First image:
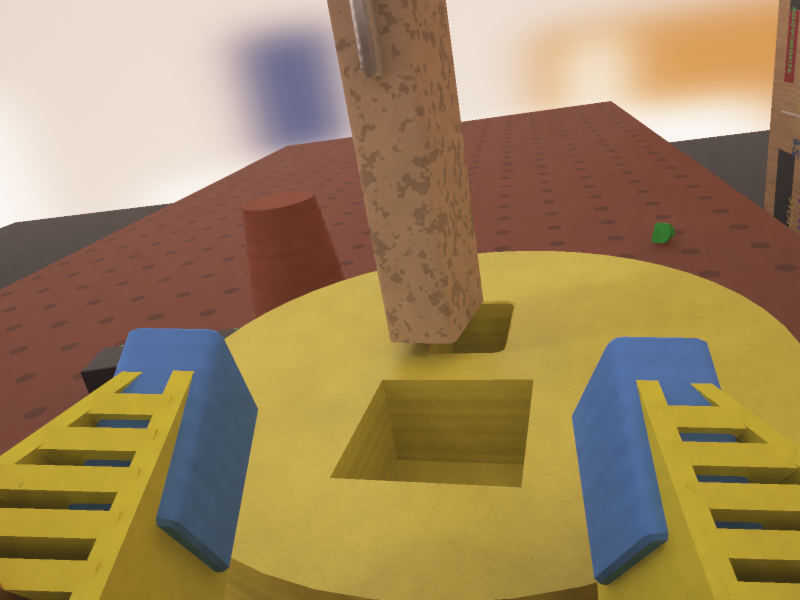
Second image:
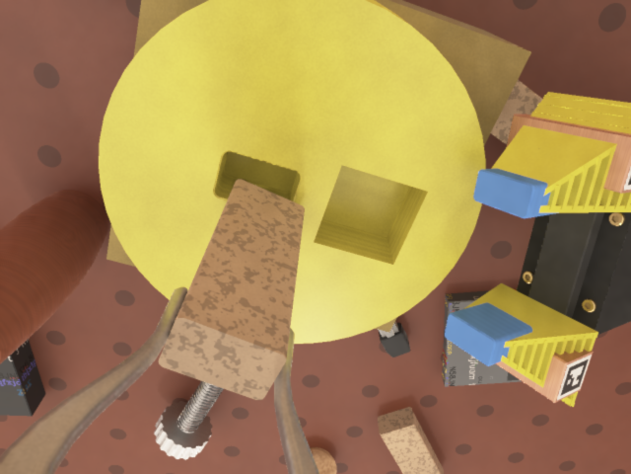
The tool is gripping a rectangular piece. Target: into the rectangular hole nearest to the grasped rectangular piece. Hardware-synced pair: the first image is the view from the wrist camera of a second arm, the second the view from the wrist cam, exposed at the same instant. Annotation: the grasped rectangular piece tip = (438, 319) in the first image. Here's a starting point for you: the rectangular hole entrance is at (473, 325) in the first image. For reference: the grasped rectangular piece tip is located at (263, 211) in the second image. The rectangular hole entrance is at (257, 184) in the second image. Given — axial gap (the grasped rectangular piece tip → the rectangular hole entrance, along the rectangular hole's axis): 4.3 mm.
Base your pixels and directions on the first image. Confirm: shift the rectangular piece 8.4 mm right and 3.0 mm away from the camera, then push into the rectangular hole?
No. Twist the rectangular piece 7.4° counterclockwise, as seen from its tail end. Then make that move, and slide it straight in.

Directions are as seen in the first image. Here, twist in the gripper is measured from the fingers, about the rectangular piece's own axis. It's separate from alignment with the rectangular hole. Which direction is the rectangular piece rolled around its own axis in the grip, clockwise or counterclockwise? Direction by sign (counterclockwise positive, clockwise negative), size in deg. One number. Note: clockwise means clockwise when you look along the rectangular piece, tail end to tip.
-0.3

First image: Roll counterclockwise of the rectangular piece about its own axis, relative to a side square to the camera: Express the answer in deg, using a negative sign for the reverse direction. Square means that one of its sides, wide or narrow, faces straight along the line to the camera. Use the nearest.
-22.4
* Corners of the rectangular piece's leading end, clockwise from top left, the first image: (426, 299), (484, 298), (454, 343), (387, 342)
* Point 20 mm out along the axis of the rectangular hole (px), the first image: (464, 251)
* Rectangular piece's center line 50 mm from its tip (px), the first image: (407, 114)
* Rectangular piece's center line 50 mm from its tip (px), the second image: (240, 292)
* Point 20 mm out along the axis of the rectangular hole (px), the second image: (250, 209)
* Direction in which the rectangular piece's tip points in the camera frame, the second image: [0.04, -0.50, 0.87]
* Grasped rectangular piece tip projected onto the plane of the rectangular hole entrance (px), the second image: (264, 206)
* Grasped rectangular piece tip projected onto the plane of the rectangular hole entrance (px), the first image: (441, 334)
